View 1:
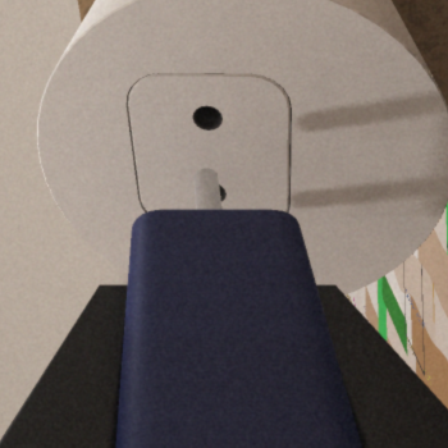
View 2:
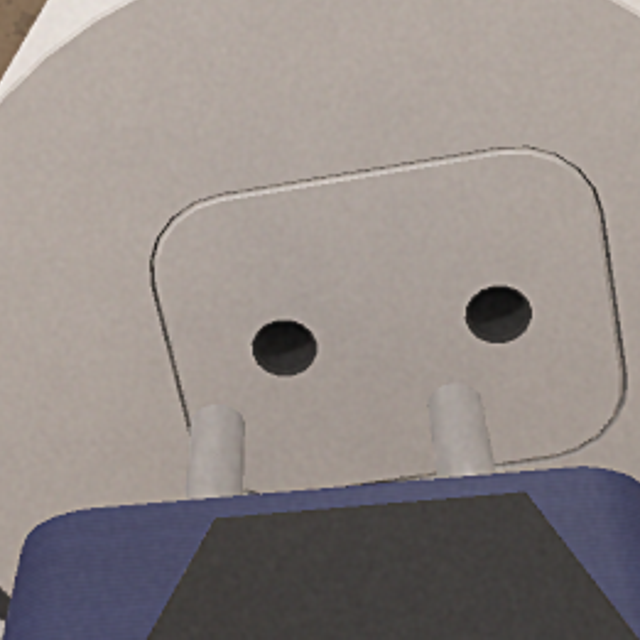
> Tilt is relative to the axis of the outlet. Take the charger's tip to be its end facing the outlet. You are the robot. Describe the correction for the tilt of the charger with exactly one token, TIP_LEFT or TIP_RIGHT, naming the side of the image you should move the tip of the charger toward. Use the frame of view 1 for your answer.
TIP_RIGHT
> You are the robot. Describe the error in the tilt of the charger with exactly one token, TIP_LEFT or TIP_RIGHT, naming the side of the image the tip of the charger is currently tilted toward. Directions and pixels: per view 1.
TIP_LEFT
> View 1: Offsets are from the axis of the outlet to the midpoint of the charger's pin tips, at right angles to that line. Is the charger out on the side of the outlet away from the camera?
Yes
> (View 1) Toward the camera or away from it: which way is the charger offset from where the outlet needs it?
Away
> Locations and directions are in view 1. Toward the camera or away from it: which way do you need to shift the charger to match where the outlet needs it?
Toward
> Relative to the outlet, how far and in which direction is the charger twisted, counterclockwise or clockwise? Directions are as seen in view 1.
It's twisted 5° clockwise.
